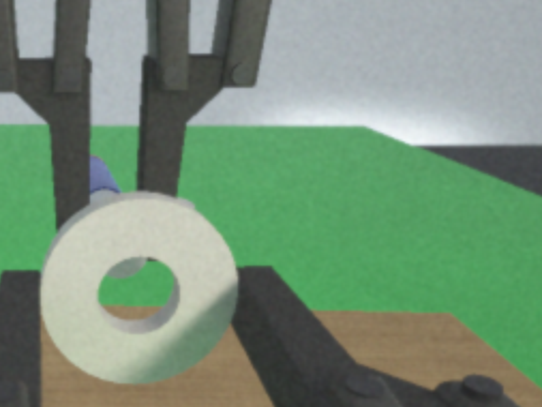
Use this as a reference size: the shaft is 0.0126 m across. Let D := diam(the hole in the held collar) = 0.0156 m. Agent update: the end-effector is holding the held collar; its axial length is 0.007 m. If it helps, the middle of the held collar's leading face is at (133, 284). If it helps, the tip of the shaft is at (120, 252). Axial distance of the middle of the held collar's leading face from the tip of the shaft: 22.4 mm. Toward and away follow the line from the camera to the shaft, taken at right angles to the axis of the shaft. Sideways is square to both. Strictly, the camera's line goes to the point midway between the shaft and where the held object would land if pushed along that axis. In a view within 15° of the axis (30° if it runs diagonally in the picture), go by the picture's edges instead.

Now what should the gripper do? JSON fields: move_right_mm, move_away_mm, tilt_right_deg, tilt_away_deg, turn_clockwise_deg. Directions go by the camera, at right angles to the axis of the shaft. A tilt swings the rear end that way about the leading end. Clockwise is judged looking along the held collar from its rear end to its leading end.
{"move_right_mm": 0.0, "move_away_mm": 0.0, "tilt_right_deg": 0, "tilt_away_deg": 0, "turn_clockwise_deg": 0}

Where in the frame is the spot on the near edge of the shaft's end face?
(110, 227)

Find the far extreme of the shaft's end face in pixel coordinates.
(130, 276)

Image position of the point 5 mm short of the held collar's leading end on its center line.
(137, 292)

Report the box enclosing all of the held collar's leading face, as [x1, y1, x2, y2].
[41, 191, 227, 367]

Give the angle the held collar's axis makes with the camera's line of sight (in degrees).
21

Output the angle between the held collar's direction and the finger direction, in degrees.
7
